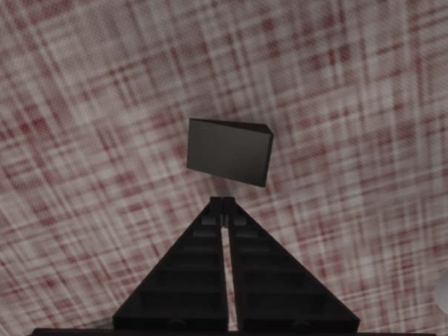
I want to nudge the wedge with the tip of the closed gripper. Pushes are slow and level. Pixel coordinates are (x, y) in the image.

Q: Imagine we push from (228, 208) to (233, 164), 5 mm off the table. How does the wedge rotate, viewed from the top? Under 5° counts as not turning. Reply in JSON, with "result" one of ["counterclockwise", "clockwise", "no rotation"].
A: {"result": "no rotation"}
